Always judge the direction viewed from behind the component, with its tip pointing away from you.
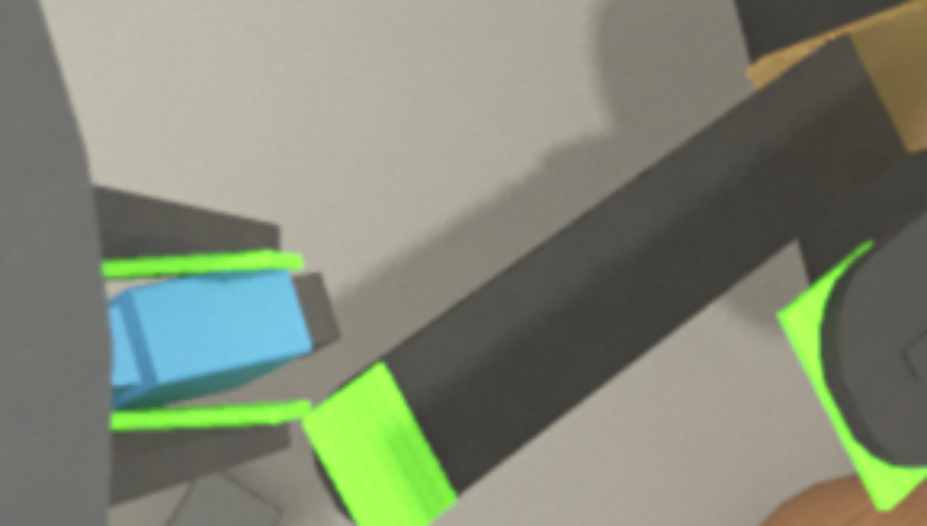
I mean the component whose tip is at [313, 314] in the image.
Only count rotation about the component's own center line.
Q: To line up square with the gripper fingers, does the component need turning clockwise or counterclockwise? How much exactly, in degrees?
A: 14° clockwise

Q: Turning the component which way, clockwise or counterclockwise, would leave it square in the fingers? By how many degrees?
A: 14° clockwise
